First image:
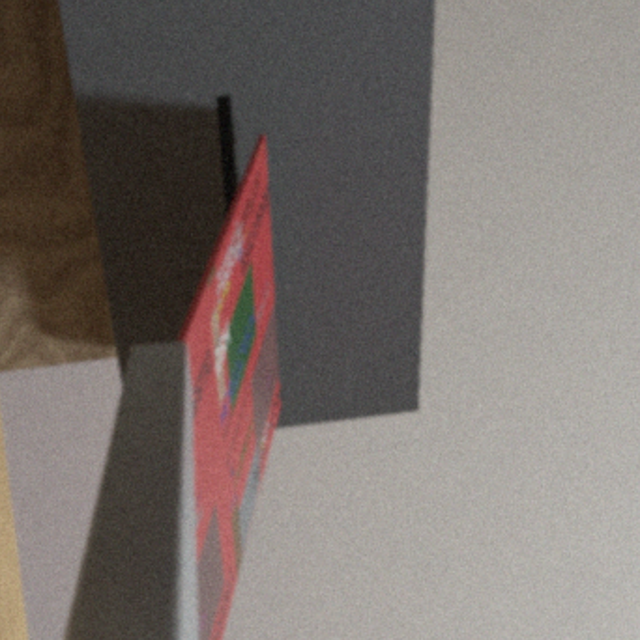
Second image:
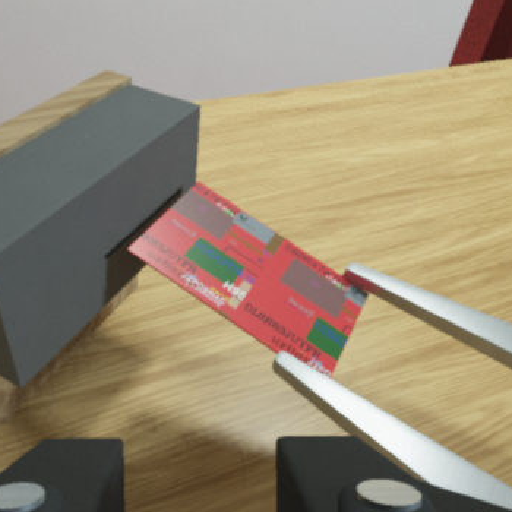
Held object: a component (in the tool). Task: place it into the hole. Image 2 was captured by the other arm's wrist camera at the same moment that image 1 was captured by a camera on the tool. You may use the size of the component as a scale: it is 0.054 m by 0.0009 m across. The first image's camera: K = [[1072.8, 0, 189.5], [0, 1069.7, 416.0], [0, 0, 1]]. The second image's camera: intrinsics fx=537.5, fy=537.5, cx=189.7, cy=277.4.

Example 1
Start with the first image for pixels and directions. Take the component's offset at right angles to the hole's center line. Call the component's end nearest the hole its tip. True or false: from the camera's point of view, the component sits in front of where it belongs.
False
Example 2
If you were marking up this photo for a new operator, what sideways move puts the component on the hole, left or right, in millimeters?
Left, 4.5 mm
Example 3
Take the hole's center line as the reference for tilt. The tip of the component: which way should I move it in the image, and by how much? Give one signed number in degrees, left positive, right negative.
17°
